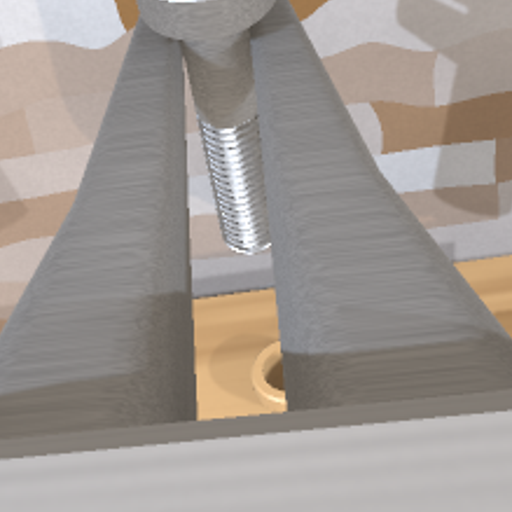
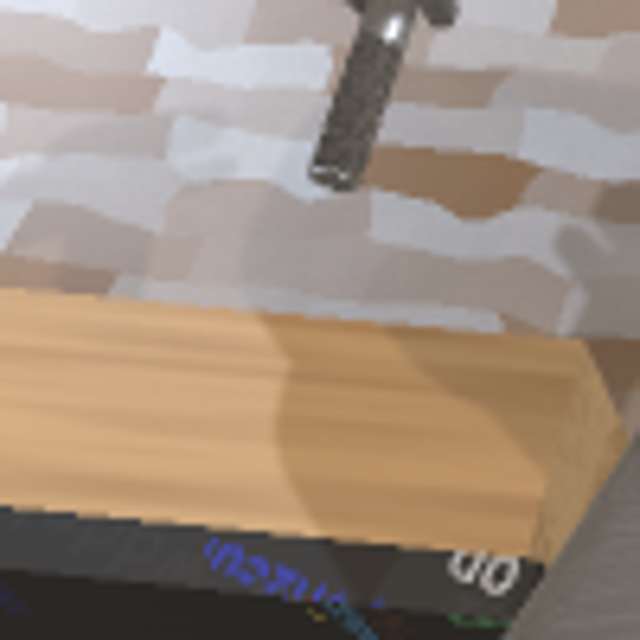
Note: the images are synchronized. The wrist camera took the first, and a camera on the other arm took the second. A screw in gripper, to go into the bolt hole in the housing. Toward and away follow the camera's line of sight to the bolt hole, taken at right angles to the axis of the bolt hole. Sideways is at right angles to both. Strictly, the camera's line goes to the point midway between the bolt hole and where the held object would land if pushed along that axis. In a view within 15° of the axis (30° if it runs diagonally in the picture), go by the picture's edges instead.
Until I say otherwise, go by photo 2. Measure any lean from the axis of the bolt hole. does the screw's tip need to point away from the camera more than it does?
no
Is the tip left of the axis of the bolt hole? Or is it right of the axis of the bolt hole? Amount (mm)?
0 mm
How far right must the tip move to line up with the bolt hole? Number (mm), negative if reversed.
0
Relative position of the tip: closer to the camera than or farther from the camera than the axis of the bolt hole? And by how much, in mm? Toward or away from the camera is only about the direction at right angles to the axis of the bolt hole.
farther, 2 mm
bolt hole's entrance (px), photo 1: (290, 368)
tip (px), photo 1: (250, 232)
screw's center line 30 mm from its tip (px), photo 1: (221, 68)
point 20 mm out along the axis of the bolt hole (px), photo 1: (270, 278)
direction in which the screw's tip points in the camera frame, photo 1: [0.16, 0.67, 0.72]
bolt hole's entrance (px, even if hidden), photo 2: (280, 334)
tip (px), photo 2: (332, 181)
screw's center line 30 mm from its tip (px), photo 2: (389, 16)
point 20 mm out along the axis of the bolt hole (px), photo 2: (322, 218)
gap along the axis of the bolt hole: 28 mm
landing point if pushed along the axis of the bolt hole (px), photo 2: (274, 339)
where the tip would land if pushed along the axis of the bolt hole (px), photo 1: (280, 360)
